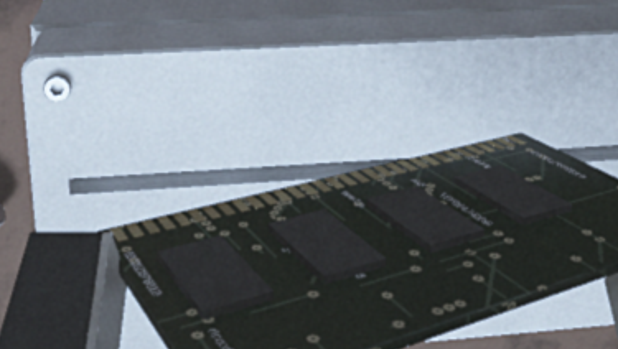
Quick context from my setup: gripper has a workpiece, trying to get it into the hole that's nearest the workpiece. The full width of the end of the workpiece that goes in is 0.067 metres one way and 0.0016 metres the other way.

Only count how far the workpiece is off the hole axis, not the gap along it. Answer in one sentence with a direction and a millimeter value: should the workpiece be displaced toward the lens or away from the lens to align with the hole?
It should be displaced 9.4 mm away from the lens.
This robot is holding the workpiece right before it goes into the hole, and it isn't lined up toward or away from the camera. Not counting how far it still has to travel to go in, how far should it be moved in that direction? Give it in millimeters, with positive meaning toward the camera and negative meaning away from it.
-9.4 mm
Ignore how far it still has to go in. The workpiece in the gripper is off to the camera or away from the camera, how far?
To the camera, 9.4 mm.
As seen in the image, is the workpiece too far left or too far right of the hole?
Too far right
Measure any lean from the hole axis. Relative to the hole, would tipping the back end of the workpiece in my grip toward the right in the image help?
No
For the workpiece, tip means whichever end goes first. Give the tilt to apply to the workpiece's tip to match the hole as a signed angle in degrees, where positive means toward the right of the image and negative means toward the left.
+19°
